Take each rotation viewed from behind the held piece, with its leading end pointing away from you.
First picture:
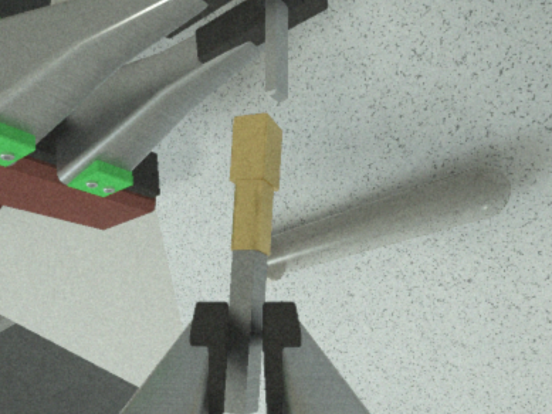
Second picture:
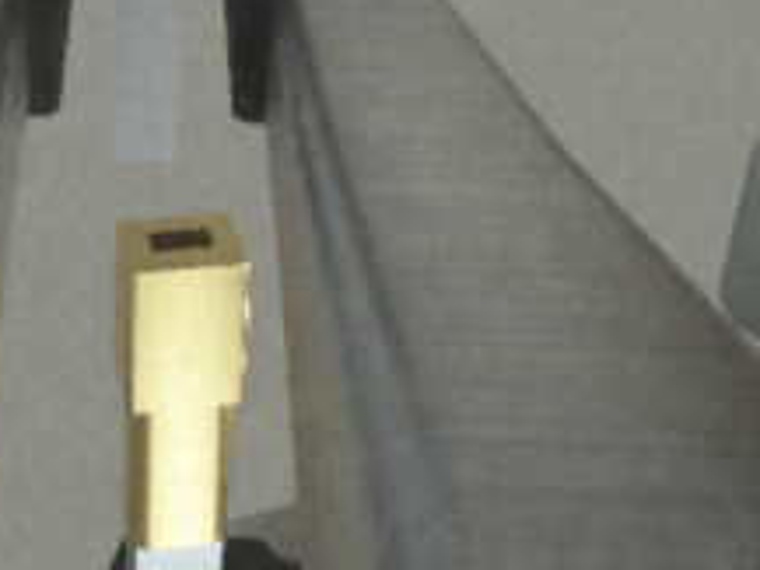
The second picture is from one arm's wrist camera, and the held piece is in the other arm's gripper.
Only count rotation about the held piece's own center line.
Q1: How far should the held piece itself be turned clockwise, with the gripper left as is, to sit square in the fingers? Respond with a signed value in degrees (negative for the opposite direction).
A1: 22

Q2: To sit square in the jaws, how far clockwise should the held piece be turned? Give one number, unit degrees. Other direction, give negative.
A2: 22
